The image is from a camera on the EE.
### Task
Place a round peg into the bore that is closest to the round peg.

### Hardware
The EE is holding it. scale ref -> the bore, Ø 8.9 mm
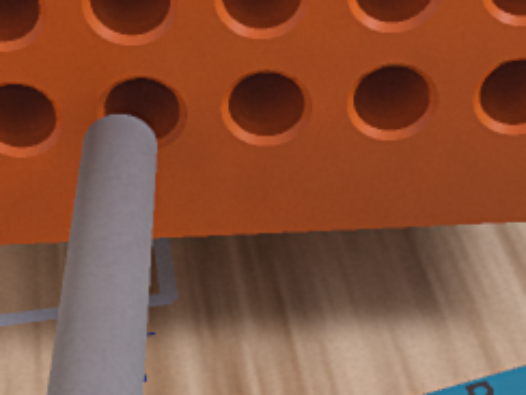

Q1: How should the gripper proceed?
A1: Swing the round peg's rear end 2 degrees further from the camera, pivoting on its tip. Shift the round peg 2.1 mm to the right and 2.8 mm nearer to the camera. Then slide it straight in.
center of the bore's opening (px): (141, 114)
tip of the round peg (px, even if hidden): (120, 143)
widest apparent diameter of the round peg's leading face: 64 px
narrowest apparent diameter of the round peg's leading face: 54 px
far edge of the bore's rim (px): (138, 145)
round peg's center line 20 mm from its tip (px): (109, 246)
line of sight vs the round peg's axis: 32 degrees
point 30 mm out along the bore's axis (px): (126, 284)
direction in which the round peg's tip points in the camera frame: [-0.01, -0.55, 0.83]
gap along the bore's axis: 2.2 mm
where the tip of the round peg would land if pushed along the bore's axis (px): (121, 132)
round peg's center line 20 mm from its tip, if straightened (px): (108, 253)
